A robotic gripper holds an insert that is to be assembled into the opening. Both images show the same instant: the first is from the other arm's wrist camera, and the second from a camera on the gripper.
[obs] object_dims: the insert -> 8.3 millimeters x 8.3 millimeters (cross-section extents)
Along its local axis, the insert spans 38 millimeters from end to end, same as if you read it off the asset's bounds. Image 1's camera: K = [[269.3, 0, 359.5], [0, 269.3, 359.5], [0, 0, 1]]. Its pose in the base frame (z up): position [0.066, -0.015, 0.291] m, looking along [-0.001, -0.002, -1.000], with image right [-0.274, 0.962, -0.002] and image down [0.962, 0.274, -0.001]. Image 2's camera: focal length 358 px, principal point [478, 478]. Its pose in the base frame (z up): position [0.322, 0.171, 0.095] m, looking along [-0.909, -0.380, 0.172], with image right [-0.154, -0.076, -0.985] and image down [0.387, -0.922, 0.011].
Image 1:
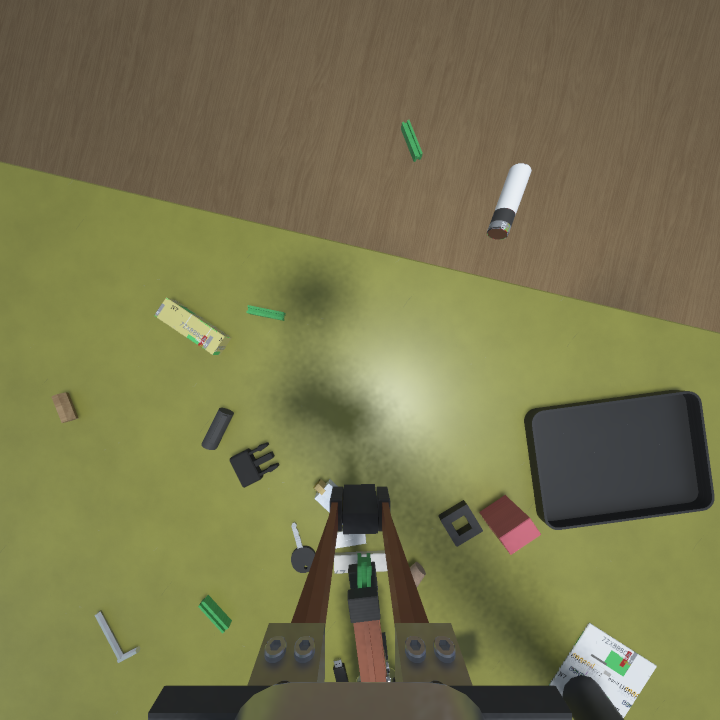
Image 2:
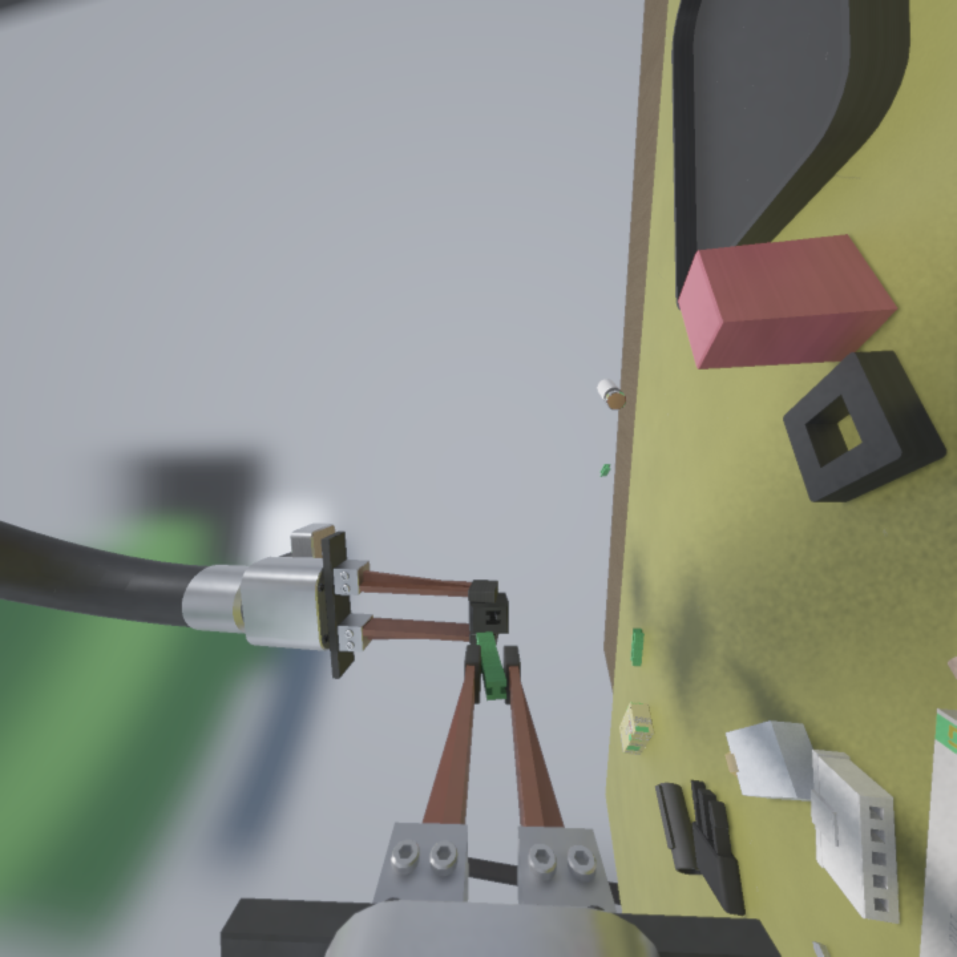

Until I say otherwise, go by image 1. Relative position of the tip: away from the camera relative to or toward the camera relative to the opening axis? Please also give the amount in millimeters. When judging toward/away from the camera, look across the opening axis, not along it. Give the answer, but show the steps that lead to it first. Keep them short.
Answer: Image 1: tip at [364, 559], opening at [362, 517]
Image 2: tip at [484, 640], opening at [493, 617]
Let g be the gap along the axis, d the offset away from image 1's camera, and s the offset to the right in image 1
s ≈ 1.4 mm
In image 1 it looks 22.6 mm out along the axis: 0.71 g - 0.7 d = 22.6
In image 2 it looks -7.1 mm across the axis (right is positive): 0.98 d + 0.17 s = -7.1
Solving: g = 24.4 mm, d = -7.5 mm
Final answer: Toward, 7.5 mm
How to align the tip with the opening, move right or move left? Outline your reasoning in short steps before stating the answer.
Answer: Tip at [364, 559], opening at [362, 517]
Gap along the axis ≈ 24.4 mm
Pushed straight in, it lands at [364, 527]
Its miss has a component of 2.3 px right
Scale that way ≈ 1.64 px/mm
Offset = 2.3 / 1.64 = 1.4 mm
Final answer: Left
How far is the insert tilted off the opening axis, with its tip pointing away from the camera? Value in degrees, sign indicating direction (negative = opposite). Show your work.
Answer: Tip at [364, 559]
20 mm back along its center line: [364, 583]
If it were straight, that would be at [363, 584]
The difference has a component of 1.1 px away from the camera
At about 1.65 px/mm, that's 1.1 / 1.65 = 0.7 mm
Its back end leans asin(0.7 / 20) = 2° that way, so its tip points toward the camera
Final answer: -2
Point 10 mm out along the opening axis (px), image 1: [362, 530]
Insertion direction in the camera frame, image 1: [0.01, -0.97, -0.25]
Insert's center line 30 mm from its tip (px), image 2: [493, 677]
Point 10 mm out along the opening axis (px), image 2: [495, 626]
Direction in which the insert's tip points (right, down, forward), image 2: [-0.11, -0.10, 0.99]
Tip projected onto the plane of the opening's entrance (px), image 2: [480, 616]
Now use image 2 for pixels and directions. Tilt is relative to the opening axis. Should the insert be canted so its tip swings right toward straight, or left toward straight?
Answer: Right
